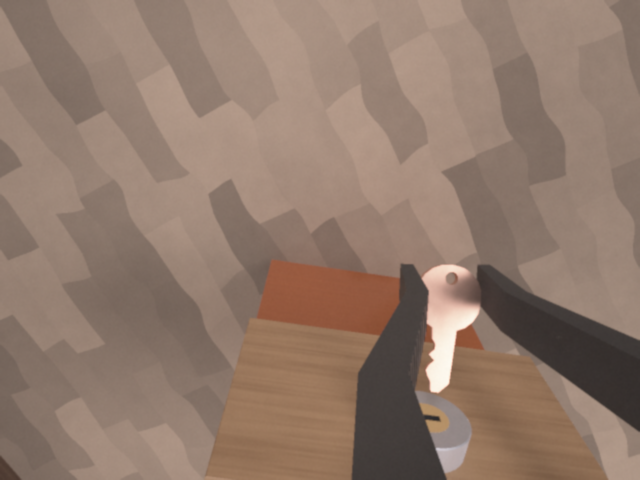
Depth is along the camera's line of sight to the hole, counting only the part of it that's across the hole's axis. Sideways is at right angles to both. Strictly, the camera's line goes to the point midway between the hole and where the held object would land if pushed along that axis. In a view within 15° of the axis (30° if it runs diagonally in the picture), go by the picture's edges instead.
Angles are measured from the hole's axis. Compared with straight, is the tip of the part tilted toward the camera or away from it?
The tip is tilted 21° toward the camera.
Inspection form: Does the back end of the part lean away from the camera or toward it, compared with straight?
The back end leans 21° away from the camera.
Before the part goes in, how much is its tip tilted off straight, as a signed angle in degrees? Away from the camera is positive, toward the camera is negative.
-21°
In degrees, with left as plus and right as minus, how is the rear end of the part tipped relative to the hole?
+6°
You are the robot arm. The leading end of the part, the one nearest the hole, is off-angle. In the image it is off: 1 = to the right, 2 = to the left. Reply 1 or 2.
1
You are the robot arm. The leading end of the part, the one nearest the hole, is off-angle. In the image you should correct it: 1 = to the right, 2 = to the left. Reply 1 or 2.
2
